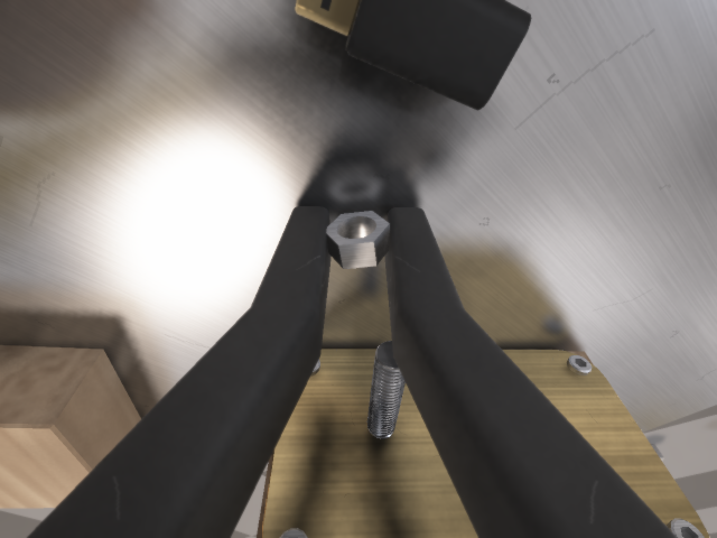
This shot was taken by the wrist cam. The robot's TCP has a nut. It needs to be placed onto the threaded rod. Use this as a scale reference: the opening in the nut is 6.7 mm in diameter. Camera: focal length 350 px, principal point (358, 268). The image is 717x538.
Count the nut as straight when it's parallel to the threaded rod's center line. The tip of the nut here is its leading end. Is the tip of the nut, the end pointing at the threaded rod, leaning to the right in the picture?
Yes
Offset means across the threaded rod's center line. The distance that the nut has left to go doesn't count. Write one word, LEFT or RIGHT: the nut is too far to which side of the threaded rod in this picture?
LEFT
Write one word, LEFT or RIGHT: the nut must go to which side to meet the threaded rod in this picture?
RIGHT
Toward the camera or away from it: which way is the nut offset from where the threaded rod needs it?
Away
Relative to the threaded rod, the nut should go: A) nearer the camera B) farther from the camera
A
